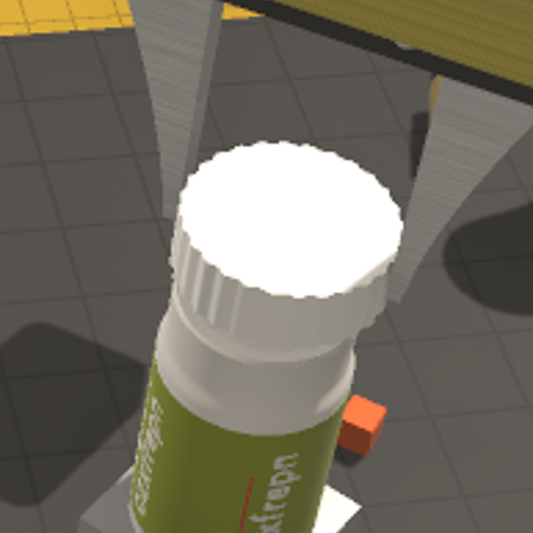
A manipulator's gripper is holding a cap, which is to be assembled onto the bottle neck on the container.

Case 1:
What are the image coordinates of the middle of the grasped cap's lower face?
(279, 269)
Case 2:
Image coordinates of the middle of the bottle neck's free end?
(267, 295)
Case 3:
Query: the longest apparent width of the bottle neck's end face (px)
183
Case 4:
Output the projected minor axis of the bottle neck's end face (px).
126
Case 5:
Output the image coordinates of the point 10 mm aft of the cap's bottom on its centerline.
(286, 237)
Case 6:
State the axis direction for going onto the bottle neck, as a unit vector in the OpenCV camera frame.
[-0.02, 0.70, 0.72]
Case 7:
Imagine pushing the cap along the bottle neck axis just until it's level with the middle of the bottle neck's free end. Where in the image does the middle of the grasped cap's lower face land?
(273, 296)
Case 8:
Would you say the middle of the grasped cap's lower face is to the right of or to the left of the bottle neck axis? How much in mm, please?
1 mm right
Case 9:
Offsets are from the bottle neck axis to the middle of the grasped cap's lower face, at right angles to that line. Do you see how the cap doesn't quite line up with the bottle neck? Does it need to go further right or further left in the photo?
It needs to go further left.
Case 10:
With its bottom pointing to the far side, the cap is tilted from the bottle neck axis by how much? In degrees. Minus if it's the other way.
0
